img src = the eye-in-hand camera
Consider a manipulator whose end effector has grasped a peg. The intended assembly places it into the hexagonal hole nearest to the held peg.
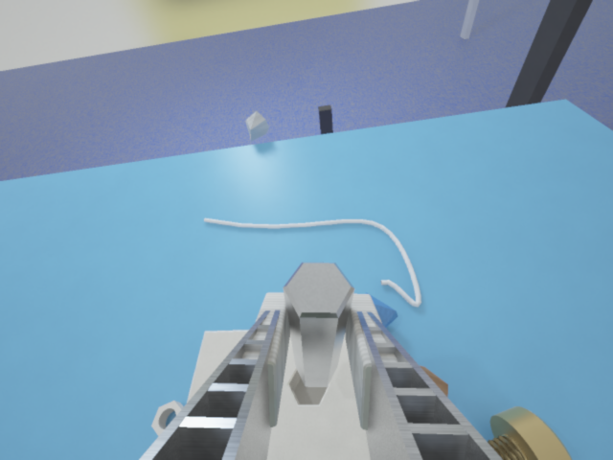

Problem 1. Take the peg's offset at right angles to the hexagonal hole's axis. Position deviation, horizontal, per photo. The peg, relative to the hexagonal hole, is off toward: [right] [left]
Right
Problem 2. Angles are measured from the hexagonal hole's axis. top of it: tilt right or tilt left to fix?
left
